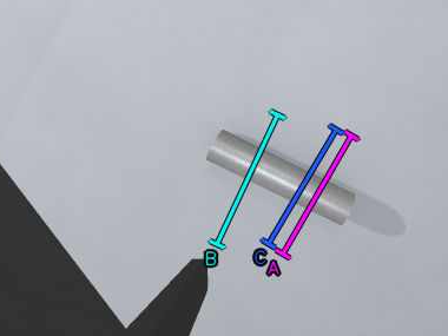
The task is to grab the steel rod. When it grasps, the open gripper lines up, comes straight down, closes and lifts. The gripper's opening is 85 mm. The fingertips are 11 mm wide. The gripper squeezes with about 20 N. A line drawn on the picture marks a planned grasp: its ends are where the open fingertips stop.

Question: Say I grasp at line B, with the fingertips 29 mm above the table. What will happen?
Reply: The fingers miss it, and close on air.
